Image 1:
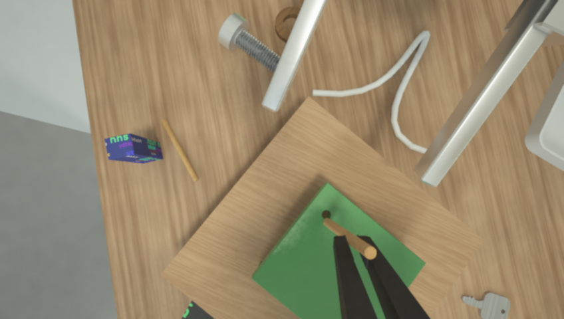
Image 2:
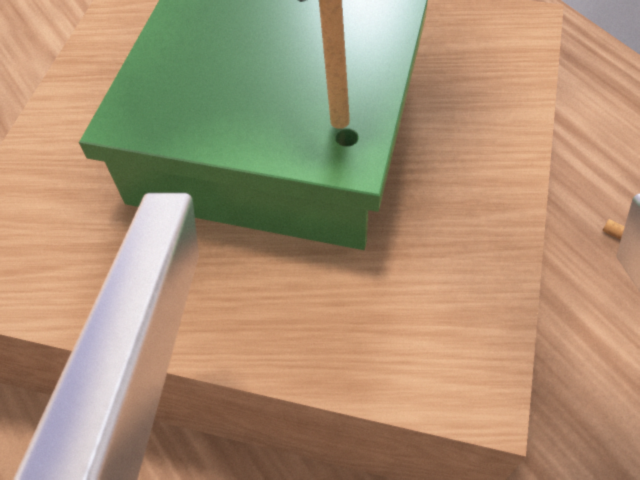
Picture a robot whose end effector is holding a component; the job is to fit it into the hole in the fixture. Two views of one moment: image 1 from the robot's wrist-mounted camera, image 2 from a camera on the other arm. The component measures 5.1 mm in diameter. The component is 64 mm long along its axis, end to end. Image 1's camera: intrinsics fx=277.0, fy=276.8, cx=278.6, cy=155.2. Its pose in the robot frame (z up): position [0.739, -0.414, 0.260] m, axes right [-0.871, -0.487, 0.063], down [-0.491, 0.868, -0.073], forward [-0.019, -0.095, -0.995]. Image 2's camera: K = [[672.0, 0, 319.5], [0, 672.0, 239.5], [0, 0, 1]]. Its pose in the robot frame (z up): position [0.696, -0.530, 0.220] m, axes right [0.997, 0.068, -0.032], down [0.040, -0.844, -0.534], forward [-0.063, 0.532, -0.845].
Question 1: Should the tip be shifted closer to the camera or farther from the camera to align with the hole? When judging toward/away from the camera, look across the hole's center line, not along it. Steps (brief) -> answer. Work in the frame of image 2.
Image 2: tip at (340, 122), hole at (346, 137)
Image 1: tip at (326, 221), hole at (326, 214)
Let g be the gap along the axis, d the offset away from image 2's camera, and s the offset to the right in image 2
s ≈ -1.8 mm
In image 2 it looks 4.0 mm out along the axis: 0.66 g + 0.76 d + 0.01 s = 4.0
In image 1 it looks 3.6 mm across the axis (down is positive): 1.0 d + 0.08 s = 3.6
Solving: g = 1.8 mm, d = 3.7 mm
Final answer: Closer
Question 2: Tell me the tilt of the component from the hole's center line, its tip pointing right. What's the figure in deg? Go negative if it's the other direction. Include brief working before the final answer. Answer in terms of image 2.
Tip at (340, 122)
30 mm back along its center line: (332, 31)
If it were straight, that would be at (339, 32)
The difference has a component of 6.4 px left
At about 4.41 px/mm, that's 6.4 / 4.41 = 1.5 mm
Its rear end leans asin(1.5 / 30) = 3° that way, so its tip points right
Final answer: +3
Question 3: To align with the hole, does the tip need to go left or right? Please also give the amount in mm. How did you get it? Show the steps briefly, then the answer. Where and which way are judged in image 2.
Tip at (340, 122), hole at (346, 137)
Gap along the axis ≈ 1.7 mm
Pushed straight in, it lands at (340, 126)
Its miss has a component of 6.7 px left
Scale that way ≈ 3.77 px/mm
Offset = 6.7 / 3.77 = 1.8 mm
Final answer: Right, 1.8 mm
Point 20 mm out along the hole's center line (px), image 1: (334, 219)
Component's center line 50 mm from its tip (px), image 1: (357, 243)
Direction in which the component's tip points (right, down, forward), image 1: [-0.10, 0.04, 0.99]
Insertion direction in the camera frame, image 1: [-0.06, 0.07, 1.00]
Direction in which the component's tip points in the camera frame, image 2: [0.08, 0.54, 0.84]
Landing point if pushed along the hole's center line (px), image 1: (326, 221)
